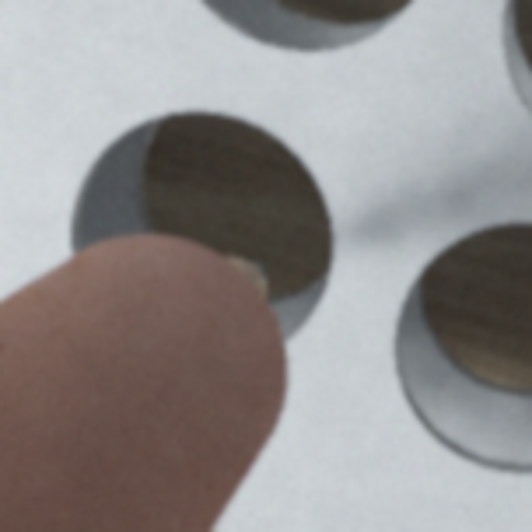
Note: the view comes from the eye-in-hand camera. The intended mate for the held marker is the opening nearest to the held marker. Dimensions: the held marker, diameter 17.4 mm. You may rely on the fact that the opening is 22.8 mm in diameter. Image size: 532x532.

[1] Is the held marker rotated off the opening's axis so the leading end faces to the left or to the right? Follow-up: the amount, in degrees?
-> 0°
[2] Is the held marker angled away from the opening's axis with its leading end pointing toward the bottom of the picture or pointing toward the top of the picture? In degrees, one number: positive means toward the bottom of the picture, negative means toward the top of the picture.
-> 3
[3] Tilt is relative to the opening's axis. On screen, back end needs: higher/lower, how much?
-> Lower, 3°
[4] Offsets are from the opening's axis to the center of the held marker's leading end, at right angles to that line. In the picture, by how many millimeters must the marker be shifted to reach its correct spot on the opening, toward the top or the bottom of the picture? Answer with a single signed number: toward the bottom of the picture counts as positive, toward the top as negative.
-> -1 mm
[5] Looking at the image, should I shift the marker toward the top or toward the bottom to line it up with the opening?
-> Shift it toward the top of the image.
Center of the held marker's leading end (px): [253, 270]
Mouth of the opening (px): [202, 241]
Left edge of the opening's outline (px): [70, 241]
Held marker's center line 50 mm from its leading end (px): [94, 426]
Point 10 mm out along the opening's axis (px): [177, 266]
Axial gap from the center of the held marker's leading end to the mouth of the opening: 7 mm
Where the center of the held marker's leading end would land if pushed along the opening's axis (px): [267, 253]
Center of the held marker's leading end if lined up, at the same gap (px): [185, 258]
